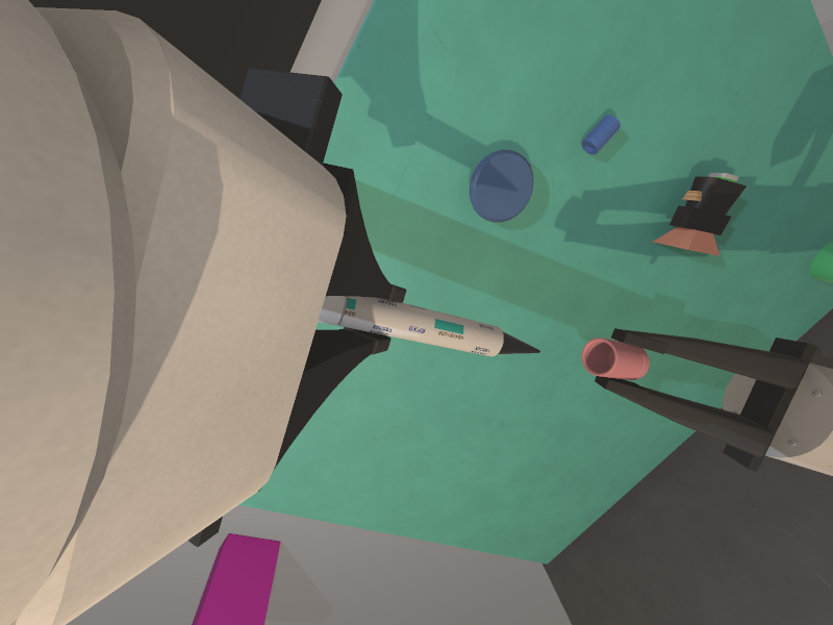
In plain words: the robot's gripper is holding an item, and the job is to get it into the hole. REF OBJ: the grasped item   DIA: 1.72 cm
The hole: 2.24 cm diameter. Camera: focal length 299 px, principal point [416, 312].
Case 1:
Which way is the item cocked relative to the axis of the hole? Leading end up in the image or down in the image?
Down
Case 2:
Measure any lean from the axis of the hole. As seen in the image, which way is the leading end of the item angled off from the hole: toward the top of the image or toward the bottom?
bottom
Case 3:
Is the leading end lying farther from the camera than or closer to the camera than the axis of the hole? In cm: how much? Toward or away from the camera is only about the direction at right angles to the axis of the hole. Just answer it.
Closer, 1.1 cm
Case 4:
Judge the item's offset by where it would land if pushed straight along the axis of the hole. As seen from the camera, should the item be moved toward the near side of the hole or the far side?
far
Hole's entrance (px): [597, 356]
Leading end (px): [539, 351]
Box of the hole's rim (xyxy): [583, 341, 613, 372]
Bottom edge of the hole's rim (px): [596, 372]
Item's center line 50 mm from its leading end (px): [468, 335]
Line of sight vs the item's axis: 45°
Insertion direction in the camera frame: [0.92, 0.16, 0.36]
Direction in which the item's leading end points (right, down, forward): [0.91, 0.22, 0.37]
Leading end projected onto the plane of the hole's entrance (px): [612, 362]
